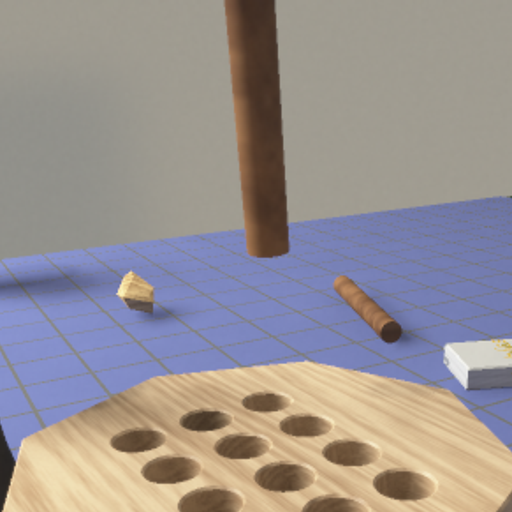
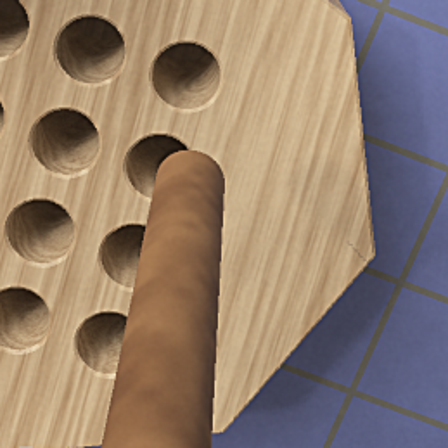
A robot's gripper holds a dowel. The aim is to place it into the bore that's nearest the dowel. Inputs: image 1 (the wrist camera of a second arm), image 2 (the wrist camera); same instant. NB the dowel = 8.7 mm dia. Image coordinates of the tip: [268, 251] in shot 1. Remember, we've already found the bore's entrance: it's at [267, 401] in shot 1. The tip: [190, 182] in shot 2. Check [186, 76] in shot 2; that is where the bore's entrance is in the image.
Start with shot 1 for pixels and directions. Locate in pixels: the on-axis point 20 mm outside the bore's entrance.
[262, 315]

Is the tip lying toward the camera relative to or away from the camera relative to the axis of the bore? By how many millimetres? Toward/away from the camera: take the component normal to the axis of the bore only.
Toward, 2 mm

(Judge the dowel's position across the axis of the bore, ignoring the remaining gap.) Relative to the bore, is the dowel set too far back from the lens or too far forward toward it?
Too far forward toward the lens, 2 mm.

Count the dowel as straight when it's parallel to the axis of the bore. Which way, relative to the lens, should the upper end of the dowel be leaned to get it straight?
Away from the lens

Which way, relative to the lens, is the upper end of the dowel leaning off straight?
Toward the lens

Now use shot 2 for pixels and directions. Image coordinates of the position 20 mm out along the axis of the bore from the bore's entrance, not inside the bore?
[188, 122]

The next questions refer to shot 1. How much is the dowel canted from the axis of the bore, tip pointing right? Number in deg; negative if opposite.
+1

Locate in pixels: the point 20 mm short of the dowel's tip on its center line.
[260, 144]

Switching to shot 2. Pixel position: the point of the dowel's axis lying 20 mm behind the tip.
[179, 269]

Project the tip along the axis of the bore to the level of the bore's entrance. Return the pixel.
[186, 92]

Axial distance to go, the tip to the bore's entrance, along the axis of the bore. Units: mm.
34 mm

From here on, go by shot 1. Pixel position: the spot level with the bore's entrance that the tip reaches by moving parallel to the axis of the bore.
[276, 403]

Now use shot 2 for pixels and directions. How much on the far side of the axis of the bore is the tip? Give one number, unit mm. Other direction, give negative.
+3

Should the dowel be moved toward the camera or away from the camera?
toward the camera

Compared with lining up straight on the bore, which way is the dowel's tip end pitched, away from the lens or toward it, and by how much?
Toward the lens, 2°

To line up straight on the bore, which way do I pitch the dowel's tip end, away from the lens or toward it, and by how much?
Away from the lens, 2°
